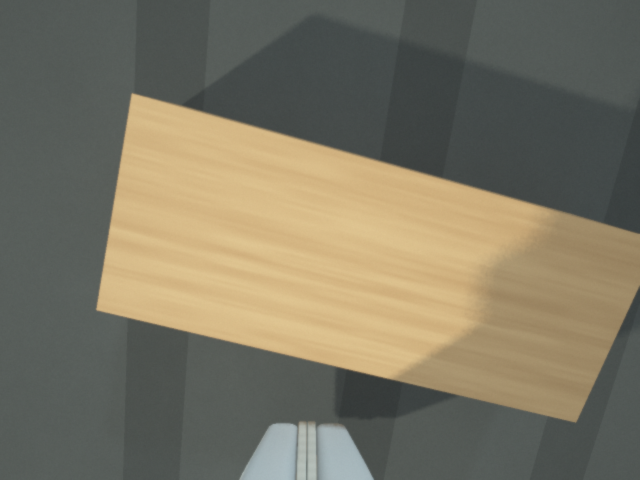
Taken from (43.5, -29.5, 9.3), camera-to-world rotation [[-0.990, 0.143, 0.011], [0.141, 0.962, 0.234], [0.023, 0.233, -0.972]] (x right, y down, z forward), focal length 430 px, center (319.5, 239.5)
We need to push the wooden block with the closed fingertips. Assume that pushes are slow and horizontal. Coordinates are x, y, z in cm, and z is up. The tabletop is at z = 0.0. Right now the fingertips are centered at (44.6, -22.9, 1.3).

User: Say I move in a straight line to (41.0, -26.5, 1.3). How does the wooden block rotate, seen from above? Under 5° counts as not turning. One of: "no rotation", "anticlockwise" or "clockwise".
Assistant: anticlockwise
